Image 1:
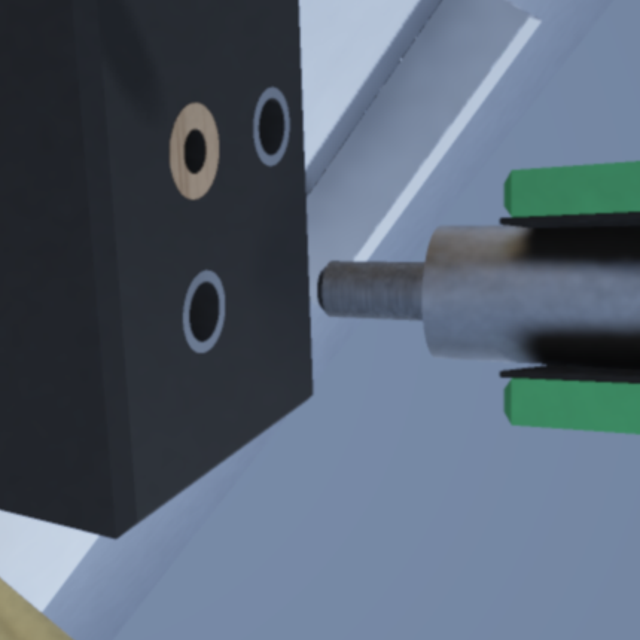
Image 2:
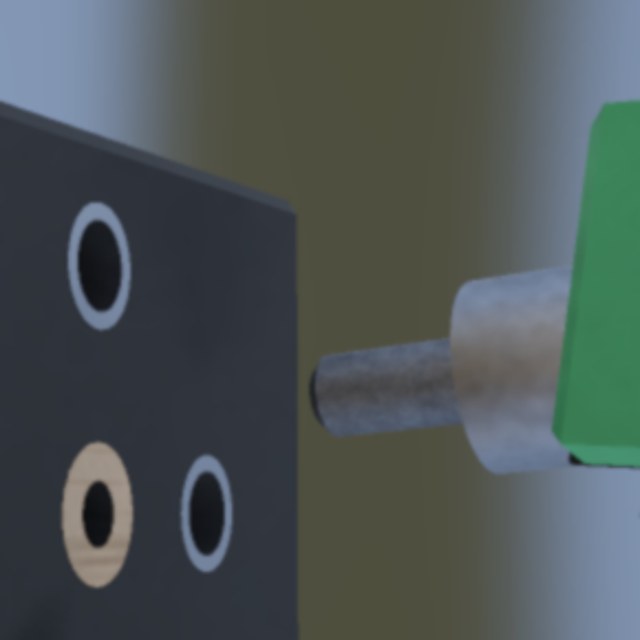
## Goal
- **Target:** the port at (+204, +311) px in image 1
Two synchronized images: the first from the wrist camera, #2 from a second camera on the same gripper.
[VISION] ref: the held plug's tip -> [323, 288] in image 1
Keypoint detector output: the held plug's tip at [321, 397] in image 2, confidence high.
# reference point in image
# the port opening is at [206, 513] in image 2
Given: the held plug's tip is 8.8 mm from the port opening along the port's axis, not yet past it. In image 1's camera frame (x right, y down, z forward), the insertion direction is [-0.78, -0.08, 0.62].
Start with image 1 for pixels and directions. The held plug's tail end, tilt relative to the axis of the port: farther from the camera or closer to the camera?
farther

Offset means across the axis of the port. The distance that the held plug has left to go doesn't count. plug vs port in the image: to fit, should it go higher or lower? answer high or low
low

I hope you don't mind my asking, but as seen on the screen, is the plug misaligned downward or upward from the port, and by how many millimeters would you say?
Upward, 3 mm

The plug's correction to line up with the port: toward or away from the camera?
Toward

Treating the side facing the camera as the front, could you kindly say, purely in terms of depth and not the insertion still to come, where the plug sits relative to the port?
Behind it
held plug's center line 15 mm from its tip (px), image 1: [484, 293]
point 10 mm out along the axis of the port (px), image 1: [299, 321]
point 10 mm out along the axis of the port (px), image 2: [345, 517]
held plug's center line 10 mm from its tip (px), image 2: [470, 378]
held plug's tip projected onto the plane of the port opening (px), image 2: [200, 399]
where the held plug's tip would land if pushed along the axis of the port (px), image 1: [242, 281]

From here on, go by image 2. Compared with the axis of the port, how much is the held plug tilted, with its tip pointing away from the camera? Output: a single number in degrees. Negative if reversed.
1
